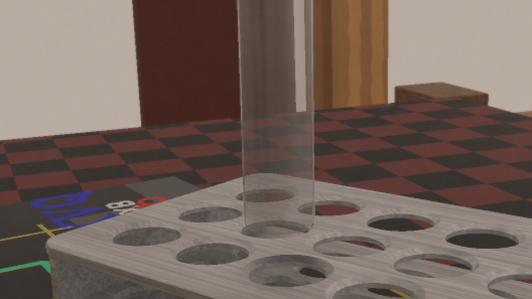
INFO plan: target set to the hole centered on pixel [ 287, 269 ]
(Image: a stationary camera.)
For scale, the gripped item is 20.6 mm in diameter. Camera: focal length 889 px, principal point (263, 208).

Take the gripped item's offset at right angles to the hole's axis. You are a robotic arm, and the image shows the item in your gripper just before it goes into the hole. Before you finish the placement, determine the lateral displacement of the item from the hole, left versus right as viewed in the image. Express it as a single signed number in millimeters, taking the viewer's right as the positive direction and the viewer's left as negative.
-1.9 mm

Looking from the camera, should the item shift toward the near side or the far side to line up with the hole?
Near side

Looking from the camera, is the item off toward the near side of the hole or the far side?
Far side

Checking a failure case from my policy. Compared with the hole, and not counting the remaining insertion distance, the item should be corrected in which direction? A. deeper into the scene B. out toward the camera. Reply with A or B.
B
